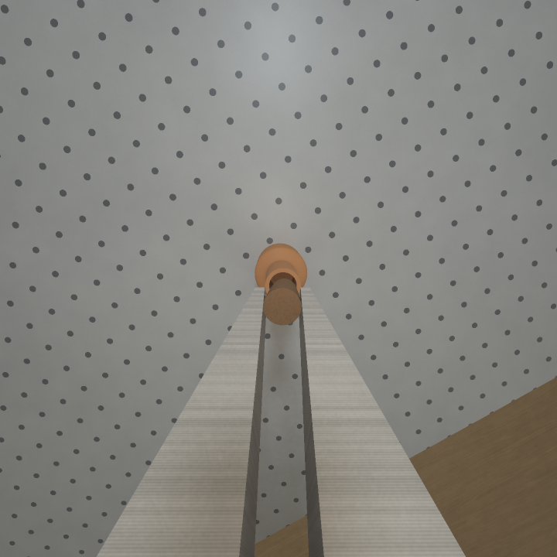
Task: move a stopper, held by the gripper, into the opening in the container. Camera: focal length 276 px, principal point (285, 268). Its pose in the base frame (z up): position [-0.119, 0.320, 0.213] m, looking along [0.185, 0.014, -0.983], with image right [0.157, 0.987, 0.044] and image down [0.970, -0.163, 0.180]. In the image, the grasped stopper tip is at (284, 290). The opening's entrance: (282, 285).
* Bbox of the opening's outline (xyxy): [269, 272, 296, 299]
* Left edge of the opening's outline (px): (269, 286)
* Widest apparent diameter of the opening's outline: 28 px
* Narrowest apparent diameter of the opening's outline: 27 px
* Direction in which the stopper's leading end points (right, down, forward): [0.02, -0.15, 0.99]

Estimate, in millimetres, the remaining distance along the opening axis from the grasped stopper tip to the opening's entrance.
Unclear when looking along the axis: probably 4 to 21 mm. A look from the side would settle it.
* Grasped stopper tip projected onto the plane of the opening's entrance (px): (283, 284)
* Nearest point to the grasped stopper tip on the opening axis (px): (284, 292)

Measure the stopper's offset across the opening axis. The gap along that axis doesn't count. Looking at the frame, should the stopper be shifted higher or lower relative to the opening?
Lower

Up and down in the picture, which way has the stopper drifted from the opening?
Up

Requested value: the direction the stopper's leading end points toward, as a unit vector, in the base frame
[0.04, 0.06, -1.00]

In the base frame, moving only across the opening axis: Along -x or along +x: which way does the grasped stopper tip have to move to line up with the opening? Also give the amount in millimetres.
0.9 mm +x

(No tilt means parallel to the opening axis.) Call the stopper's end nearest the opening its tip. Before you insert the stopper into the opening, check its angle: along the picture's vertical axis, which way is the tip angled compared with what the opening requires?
Down

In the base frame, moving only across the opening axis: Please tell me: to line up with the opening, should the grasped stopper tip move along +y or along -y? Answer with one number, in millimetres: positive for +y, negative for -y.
-0.2

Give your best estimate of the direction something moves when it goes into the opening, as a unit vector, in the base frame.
[0.00, 0.00, -1.00]
